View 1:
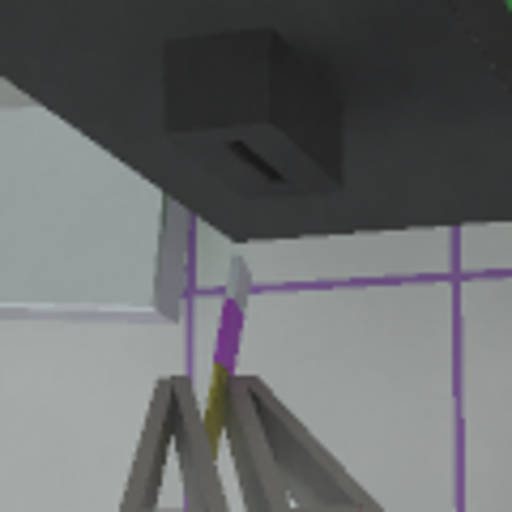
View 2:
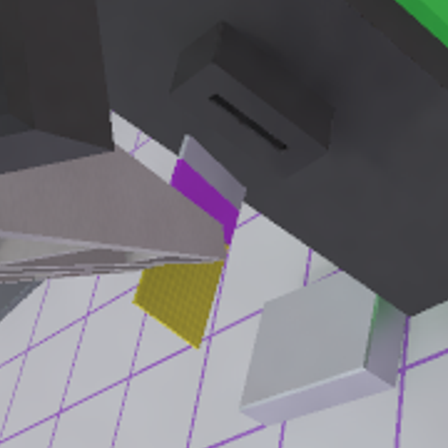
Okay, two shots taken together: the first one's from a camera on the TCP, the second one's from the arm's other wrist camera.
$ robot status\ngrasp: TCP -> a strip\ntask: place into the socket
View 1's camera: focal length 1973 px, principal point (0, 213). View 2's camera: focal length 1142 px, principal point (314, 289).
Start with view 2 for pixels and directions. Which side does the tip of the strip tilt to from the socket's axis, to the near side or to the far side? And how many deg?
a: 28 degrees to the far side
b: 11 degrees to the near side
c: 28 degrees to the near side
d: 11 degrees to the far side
b

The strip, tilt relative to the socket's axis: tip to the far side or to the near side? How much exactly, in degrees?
near side, 11 degrees

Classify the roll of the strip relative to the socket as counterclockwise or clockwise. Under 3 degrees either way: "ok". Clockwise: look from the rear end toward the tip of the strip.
clockwise

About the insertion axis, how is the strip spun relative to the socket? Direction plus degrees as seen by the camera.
CW 16°

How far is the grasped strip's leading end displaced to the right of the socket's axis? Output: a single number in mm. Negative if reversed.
-3.7

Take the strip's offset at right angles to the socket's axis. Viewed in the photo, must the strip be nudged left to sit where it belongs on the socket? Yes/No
No

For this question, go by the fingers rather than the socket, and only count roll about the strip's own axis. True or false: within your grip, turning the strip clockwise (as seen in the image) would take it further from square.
False

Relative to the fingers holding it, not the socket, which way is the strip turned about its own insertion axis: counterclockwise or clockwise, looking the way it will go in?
Counterclockwise

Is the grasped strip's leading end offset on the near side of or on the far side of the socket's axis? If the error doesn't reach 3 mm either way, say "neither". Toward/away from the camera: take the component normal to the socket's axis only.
neither

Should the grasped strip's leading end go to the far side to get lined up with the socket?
yes

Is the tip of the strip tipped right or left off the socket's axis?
right

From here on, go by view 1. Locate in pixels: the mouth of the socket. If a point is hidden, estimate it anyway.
(257, 164)

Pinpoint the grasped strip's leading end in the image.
(242, 265)

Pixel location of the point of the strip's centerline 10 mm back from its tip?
(223, 369)

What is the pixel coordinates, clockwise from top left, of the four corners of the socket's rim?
(224, 143), (239, 142), (287, 183), (273, 185)

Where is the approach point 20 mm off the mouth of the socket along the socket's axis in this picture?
(256, 364)

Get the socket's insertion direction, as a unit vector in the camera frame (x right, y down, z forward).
[0.03, -0.97, 0.26]

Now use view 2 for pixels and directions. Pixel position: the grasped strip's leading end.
(216, 163)

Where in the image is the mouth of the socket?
(249, 124)

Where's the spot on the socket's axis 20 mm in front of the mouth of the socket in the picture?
(229, 223)

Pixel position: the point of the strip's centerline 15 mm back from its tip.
(189, 251)

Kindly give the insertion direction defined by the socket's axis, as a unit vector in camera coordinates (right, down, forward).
[0.12, -0.81, 0.58]

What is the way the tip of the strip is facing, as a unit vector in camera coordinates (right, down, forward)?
[0.22, -0.88, 0.42]

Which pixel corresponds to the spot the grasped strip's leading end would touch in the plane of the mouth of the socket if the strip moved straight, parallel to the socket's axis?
(228, 108)

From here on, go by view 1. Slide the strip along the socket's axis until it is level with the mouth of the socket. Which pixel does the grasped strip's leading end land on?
(242, 152)
